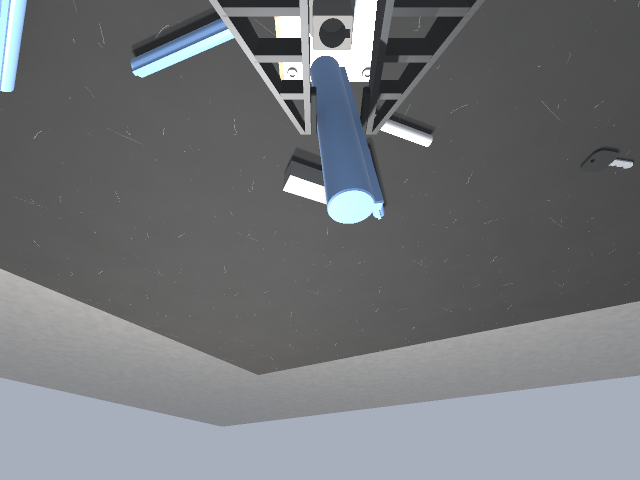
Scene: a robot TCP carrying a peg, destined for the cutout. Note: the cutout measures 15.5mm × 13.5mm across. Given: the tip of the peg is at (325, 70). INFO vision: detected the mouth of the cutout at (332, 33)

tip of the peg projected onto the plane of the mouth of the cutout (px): (324, 32)
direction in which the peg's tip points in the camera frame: [-0.07, -0.75, 0.65]

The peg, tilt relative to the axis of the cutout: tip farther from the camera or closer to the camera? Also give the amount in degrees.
3 degrees farther

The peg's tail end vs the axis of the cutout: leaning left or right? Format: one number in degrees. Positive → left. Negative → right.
-4

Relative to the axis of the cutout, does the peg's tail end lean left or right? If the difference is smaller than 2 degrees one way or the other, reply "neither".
right
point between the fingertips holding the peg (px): (338, 130)
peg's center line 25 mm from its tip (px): (330, 98)

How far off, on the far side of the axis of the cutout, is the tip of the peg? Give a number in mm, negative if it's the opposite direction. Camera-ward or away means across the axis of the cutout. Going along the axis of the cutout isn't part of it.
-0.7

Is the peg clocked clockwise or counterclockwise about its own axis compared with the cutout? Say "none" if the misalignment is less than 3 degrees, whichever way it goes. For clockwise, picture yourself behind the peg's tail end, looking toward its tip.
none
